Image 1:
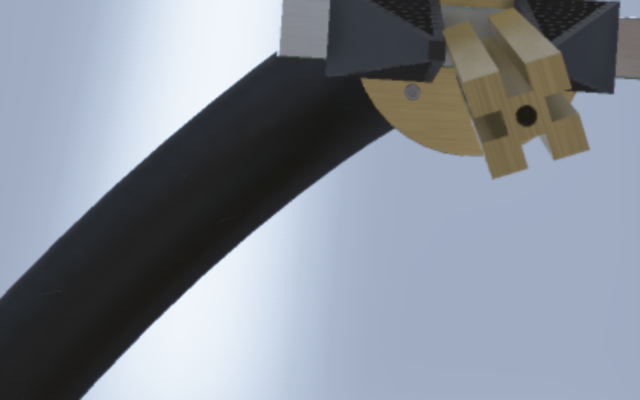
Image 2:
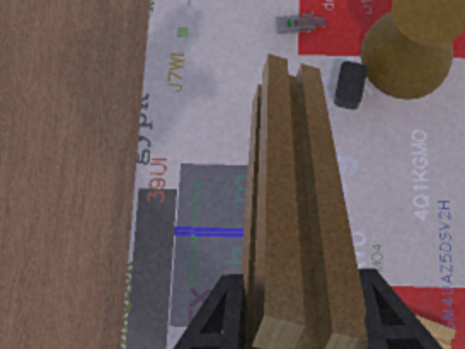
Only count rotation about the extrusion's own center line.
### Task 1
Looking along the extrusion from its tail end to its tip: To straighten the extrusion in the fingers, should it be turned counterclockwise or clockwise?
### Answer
counterclockwise
